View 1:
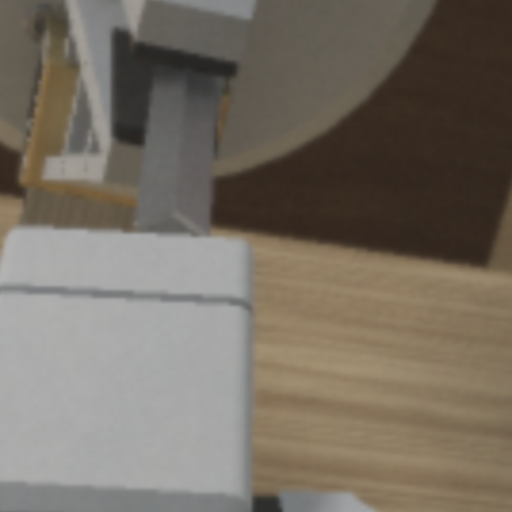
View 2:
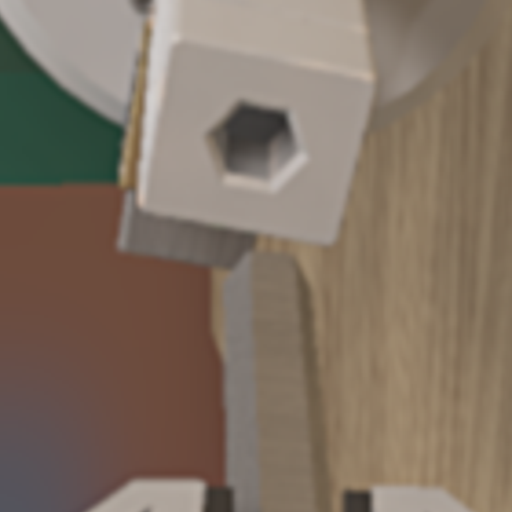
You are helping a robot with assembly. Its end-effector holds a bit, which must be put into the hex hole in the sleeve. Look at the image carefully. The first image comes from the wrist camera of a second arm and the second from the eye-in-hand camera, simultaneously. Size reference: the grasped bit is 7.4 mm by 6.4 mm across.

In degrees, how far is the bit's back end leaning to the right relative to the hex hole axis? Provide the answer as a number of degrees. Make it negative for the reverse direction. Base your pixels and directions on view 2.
0
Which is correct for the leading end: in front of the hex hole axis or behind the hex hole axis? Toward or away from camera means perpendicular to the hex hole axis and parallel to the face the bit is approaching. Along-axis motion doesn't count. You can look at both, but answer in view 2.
Behind
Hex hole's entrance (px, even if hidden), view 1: (126, 349)
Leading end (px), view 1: (168, 252)
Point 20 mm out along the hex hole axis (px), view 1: (141, 238)
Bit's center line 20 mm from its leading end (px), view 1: (176, 163)
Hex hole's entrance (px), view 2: (256, 146)
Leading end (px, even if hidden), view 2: (267, 283)
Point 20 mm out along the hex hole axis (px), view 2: (260, 256)
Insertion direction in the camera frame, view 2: [-0.08, -0.63, 0.77]
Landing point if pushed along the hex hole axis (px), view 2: (263, 172)
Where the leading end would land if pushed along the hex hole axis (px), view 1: (157, 364)
